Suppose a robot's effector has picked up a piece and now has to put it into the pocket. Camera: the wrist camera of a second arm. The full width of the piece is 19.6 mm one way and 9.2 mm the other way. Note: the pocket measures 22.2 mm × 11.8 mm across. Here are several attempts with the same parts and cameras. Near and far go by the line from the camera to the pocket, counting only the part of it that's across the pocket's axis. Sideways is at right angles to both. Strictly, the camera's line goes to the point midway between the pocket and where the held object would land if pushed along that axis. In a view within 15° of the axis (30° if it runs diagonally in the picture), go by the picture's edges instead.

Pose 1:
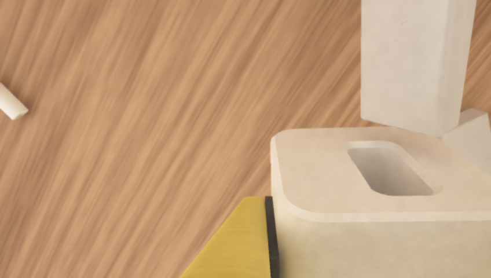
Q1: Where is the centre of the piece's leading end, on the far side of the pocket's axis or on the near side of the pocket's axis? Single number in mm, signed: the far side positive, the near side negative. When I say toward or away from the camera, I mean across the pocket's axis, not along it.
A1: 10.3
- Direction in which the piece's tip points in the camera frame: [0.15, 0.91, 0.39]
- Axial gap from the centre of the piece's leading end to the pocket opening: 6.8 mm

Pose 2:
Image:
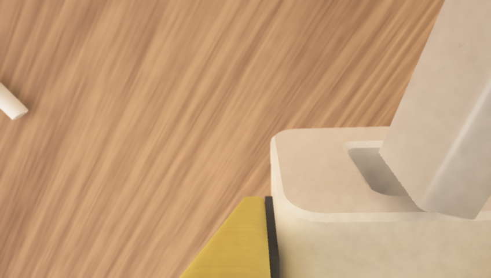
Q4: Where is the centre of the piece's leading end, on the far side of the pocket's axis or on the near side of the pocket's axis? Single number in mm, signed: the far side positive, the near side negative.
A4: -11.4
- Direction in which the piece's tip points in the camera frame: [-0.19, 0.89, 0.42]
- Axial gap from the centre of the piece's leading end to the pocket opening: 3.5 mm

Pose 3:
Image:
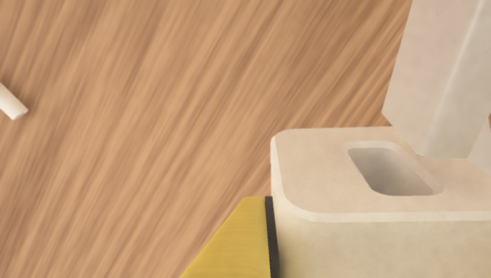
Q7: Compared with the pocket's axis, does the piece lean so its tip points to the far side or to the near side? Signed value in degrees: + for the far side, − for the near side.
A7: 4.6
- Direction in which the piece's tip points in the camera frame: [-0.01, 0.86, 0.51]
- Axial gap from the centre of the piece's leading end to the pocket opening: 8.1 mm

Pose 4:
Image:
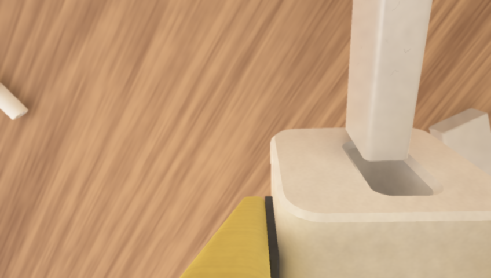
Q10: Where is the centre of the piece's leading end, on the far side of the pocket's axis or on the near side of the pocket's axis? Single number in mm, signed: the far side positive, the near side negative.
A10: 6.3
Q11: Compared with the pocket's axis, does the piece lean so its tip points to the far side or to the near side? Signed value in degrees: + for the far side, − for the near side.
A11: 1.2
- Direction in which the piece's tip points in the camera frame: [0.08, 0.91, 0.40]
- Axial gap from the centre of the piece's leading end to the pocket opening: 1.9 mm

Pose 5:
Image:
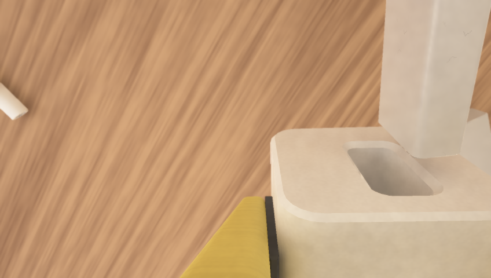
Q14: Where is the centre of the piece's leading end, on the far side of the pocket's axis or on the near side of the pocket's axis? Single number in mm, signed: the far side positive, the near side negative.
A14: 5.3
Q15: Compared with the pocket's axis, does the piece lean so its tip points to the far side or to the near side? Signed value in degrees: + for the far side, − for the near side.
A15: 4.8
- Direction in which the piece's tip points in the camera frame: [0.14, 0.89, 0.44]
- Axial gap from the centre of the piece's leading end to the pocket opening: 5.4 mm

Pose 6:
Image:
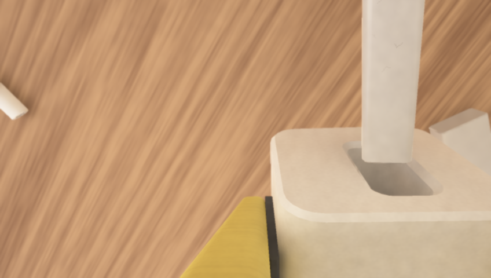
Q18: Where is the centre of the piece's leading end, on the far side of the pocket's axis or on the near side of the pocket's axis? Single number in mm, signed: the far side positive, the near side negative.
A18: 2.7
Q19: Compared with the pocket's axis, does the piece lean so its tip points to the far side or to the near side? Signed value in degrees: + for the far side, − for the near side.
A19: 3.1
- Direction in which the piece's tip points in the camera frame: [0.16, 0.90, 0.40]
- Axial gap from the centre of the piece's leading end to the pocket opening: 3.8 mm

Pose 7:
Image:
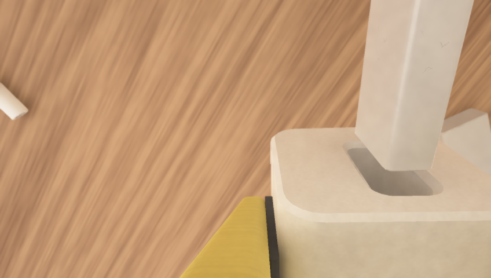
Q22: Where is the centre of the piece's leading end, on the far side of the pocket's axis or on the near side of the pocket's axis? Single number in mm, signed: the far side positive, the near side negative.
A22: 0.0
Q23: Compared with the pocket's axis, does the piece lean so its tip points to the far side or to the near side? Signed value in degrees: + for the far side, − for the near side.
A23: 0.0
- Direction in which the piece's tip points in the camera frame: [0.04, 0.91, 0.40]
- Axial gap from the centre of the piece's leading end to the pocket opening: 3.5 mm

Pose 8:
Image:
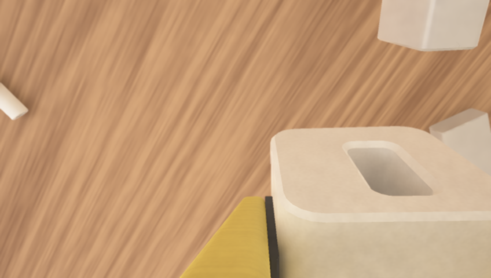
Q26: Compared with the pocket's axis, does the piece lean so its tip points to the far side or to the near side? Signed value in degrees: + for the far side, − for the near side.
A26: 0.9
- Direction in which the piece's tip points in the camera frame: [0.05, 0.91, 0.41]
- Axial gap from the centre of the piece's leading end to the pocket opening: 25.8 mm
